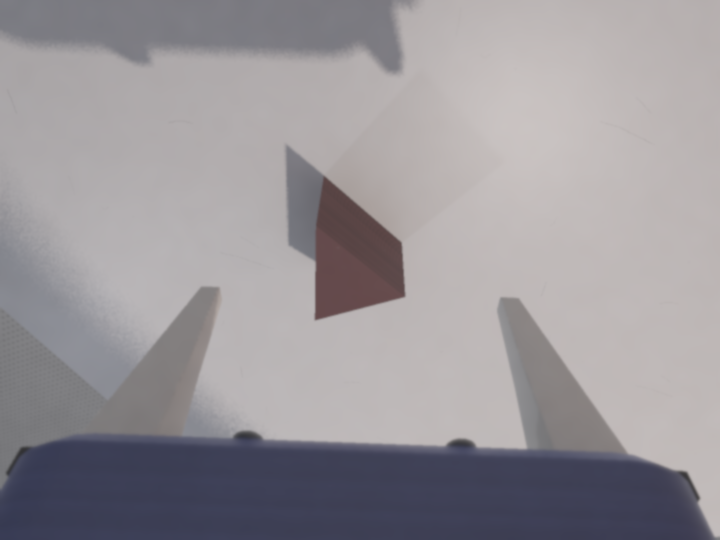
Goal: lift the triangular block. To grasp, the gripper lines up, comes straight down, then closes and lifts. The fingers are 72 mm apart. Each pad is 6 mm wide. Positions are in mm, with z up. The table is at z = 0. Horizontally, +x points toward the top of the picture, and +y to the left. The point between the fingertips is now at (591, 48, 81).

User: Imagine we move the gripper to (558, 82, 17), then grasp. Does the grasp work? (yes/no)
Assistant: no

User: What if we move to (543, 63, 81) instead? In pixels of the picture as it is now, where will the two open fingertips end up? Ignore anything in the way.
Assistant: (199, 406) and (425, 414)

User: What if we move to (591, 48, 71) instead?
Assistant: (230, 269) and (491, 279)
